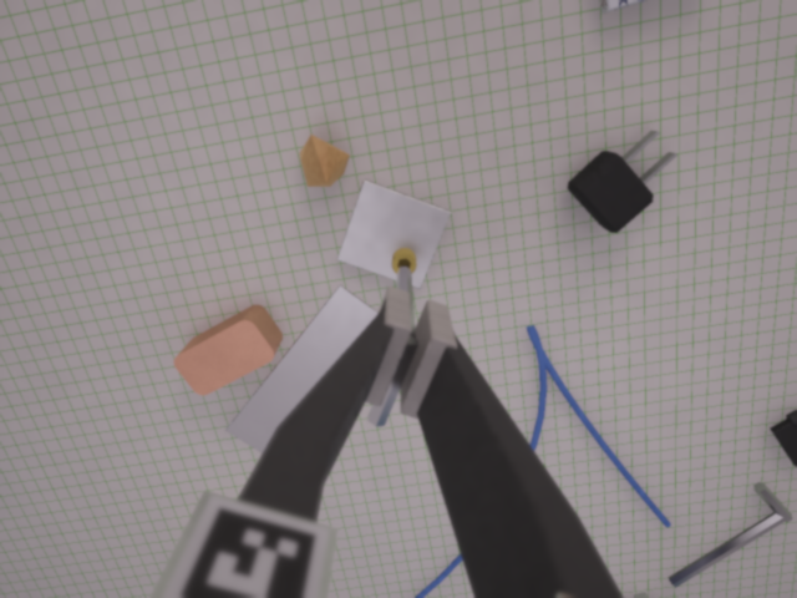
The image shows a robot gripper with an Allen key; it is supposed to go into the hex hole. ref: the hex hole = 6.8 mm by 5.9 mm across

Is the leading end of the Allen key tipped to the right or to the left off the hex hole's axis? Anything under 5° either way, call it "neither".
neither
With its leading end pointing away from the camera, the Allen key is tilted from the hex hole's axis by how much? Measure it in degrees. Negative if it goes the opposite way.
0.4
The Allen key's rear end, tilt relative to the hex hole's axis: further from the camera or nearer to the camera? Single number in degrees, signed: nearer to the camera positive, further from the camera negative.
0.4
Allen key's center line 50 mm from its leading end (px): (405, 315)
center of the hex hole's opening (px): (404, 264)
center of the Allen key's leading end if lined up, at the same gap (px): (404, 272)
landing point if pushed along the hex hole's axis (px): (404, 264)
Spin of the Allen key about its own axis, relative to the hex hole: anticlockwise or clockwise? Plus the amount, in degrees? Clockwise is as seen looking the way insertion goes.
0.0°
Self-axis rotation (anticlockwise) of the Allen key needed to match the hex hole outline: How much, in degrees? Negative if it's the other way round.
0.0
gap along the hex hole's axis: 11.7 mm
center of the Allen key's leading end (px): (404, 272)
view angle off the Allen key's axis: 17.4°
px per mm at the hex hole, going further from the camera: 2.1
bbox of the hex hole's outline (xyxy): [397, 258, 411, 271]
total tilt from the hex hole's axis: 0.4°
